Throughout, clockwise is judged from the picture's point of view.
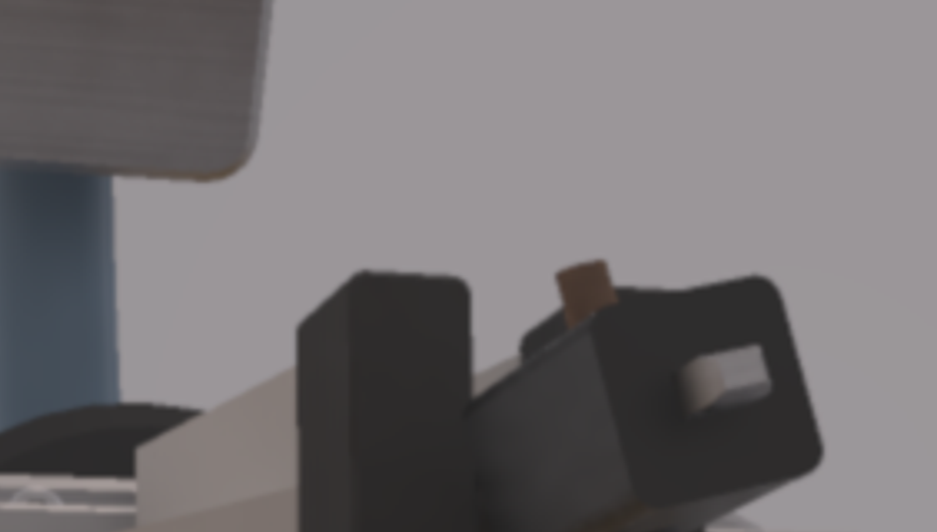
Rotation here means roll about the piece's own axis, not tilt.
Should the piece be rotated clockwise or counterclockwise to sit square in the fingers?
clockwise
